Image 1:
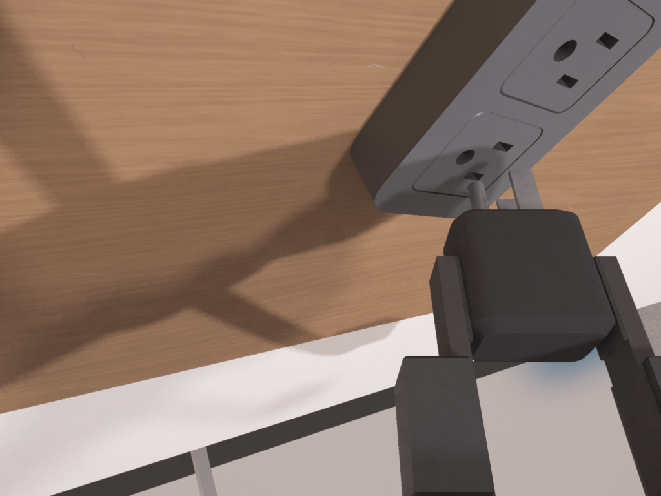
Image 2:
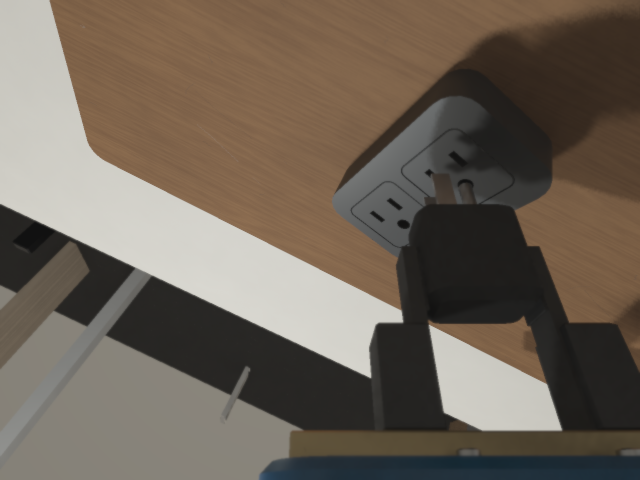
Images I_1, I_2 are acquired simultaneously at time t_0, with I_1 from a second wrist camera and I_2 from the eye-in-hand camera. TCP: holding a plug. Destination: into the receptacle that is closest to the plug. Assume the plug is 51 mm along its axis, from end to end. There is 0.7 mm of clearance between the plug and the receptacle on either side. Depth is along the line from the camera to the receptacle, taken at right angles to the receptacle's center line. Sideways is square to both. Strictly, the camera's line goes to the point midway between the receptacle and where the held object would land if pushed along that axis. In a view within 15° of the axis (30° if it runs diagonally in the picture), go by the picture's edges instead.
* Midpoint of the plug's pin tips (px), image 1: (495, 185)
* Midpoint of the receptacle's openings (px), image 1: (477, 159)
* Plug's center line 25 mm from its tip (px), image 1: (512, 256)
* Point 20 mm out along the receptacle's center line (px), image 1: (512, 211)
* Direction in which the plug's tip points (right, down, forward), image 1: [0.00, -0.82, 0.58]
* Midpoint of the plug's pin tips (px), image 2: (449, 186)
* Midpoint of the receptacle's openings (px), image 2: (454, 176)
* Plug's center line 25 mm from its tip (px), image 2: (463, 240)
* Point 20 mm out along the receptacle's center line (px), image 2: (446, 210)
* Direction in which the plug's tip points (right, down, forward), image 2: [0.00, -0.82, 0.58]
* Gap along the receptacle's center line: 9.1 mm
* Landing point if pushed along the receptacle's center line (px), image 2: (452, 171)
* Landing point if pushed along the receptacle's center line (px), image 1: (480, 163)
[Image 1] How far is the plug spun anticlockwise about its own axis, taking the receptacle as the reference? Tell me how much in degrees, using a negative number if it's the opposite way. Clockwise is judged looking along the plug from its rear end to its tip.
31
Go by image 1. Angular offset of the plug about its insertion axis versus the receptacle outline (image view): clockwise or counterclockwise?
counterclockwise
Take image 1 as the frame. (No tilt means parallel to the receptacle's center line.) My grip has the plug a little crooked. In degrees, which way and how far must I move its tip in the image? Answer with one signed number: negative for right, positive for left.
15°
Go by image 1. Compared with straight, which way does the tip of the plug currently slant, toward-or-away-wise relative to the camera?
Away from the camera
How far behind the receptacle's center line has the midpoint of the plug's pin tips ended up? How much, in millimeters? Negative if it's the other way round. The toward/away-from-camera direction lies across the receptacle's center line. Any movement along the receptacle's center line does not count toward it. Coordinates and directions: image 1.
2.5
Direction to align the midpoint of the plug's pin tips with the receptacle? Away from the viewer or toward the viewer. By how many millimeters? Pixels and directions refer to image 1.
2.5 mm toward
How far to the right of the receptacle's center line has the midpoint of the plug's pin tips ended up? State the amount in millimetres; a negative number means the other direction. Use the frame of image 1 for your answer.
0.0
